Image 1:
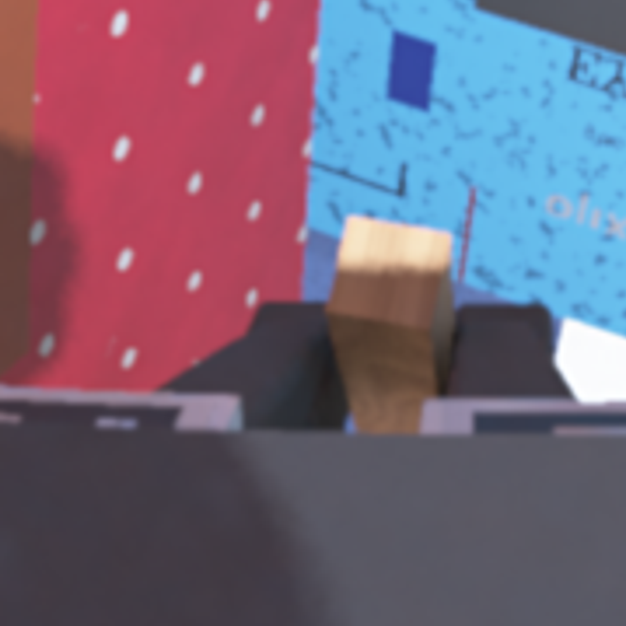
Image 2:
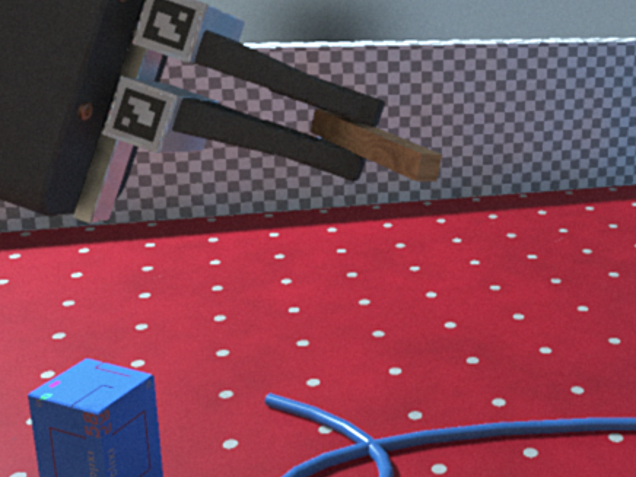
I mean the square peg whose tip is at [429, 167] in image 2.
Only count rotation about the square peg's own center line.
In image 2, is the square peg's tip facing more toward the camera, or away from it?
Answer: toward
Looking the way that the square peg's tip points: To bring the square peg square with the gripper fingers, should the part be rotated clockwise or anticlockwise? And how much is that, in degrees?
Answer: 10° anticlockwise
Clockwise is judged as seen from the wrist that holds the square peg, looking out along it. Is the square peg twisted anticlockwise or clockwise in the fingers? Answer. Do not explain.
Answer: clockwise
